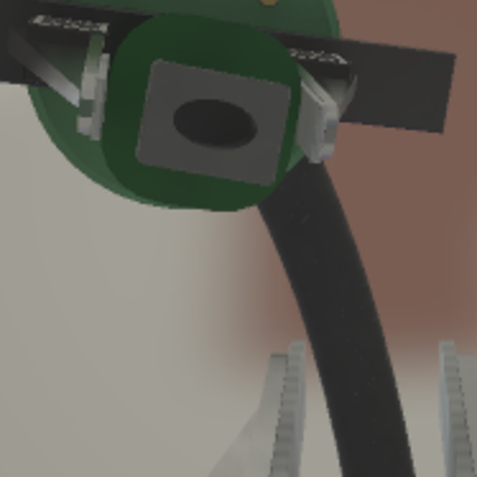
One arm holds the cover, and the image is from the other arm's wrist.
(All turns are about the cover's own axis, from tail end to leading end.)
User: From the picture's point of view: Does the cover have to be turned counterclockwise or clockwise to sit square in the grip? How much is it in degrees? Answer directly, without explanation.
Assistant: counterclockwise, 4°
